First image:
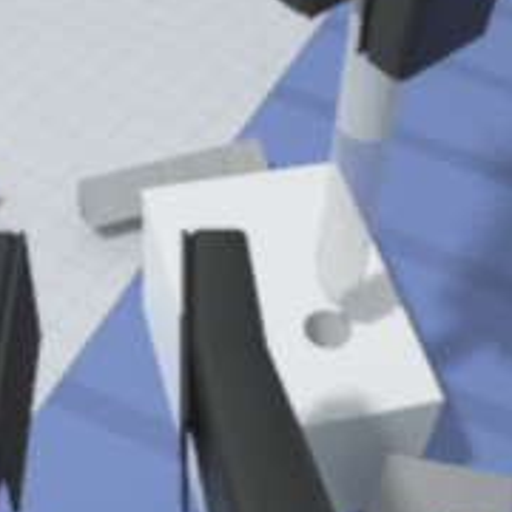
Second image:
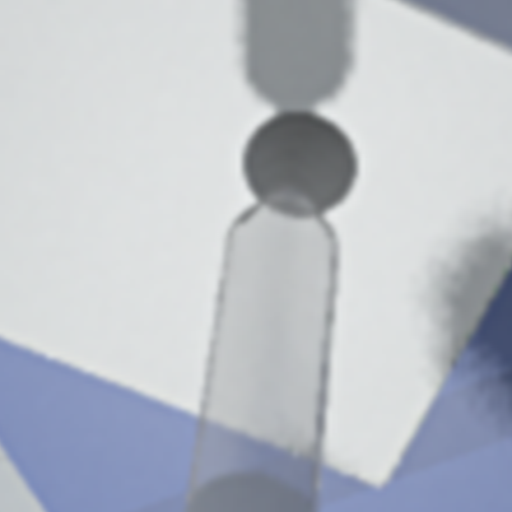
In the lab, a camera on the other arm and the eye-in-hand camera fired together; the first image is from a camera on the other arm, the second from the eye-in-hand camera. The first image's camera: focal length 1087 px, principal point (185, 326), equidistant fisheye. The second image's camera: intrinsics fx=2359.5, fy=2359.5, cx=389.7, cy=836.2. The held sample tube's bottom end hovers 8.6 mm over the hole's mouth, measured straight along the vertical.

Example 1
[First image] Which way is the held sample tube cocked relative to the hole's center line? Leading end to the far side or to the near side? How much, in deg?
0°
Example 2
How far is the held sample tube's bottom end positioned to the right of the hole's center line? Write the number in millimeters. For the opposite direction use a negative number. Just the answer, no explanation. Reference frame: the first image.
0.1
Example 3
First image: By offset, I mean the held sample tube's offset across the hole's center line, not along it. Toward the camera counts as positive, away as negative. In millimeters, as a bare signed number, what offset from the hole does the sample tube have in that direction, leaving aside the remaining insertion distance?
-1.4
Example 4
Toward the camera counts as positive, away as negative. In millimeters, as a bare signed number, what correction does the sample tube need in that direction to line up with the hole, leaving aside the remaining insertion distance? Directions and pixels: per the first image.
1.4
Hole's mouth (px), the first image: (327, 329)
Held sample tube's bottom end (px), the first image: (334, 300)
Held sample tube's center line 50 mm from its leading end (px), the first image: (364, 126)
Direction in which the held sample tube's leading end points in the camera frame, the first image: [-0.01, 0.62, 0.78]
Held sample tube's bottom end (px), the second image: (288, 198)
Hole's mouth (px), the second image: (300, 165)
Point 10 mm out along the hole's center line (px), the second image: (296, 217)
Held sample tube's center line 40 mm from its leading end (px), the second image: (259, 447)
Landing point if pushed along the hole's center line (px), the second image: (292, 154)
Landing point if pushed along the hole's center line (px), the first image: (329, 324)
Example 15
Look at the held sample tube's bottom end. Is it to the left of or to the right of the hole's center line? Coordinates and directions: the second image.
Left
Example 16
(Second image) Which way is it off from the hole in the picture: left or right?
Left
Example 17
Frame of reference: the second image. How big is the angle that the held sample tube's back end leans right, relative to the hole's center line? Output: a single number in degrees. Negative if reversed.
-1
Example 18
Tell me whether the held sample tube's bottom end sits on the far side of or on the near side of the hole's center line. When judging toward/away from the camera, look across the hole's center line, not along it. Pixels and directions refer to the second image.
Near side
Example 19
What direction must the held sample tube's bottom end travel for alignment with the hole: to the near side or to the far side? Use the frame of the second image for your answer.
Far side
